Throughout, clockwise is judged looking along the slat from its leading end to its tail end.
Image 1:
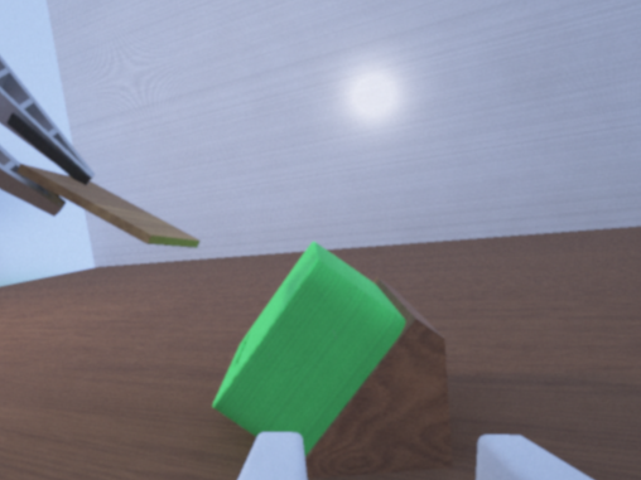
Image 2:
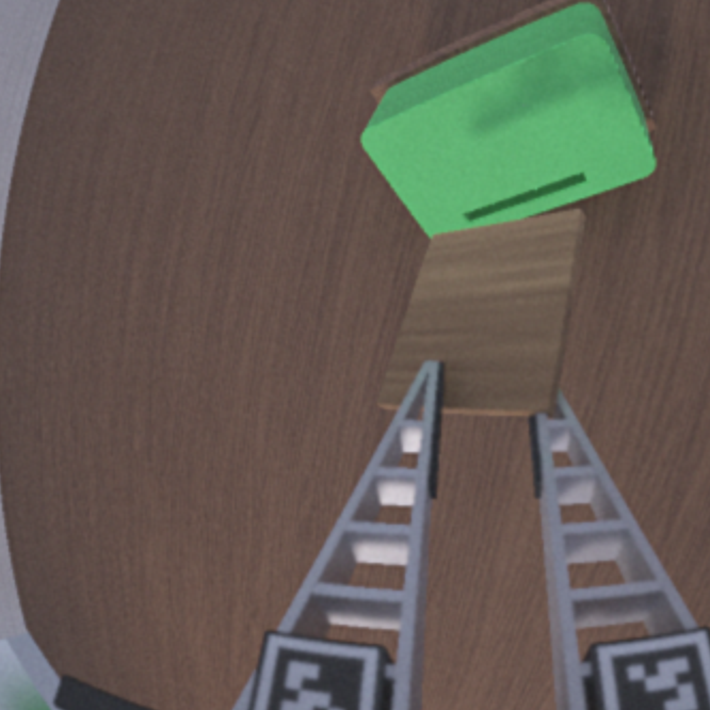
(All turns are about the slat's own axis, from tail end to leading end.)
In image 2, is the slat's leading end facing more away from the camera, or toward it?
away
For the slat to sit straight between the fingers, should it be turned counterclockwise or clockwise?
counterclockwise
